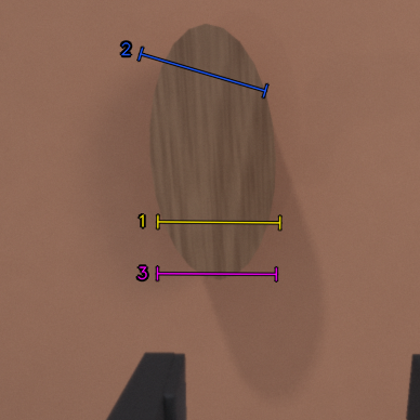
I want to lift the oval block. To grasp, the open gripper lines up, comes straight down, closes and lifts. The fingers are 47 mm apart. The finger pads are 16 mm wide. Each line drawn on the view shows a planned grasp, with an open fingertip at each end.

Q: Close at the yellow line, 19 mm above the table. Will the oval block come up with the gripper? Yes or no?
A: Yes
